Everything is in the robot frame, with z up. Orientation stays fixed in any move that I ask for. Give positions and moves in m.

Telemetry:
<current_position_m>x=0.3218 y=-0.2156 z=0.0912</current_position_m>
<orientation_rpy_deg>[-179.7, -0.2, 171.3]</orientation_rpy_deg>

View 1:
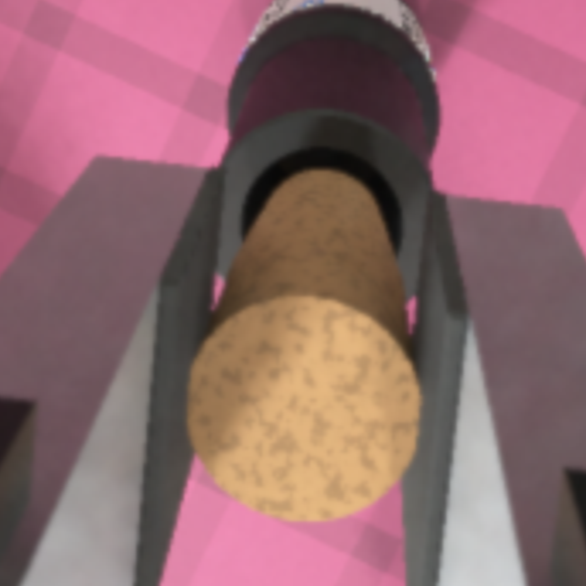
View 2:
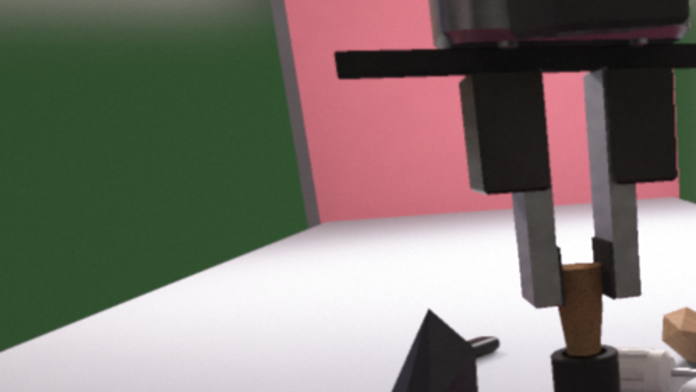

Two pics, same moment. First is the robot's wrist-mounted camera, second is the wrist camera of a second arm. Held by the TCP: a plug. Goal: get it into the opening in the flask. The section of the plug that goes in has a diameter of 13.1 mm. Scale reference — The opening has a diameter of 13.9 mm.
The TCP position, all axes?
x=0.3218 y=-0.2156 z=0.0912
